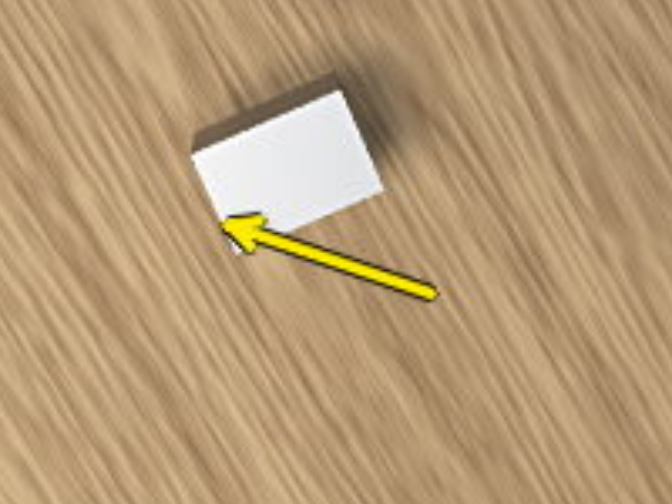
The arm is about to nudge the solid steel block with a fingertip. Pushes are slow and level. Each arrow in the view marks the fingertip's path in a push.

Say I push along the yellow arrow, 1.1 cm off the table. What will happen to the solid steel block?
It slides, and turns clockwise by about 30° (seen from above).
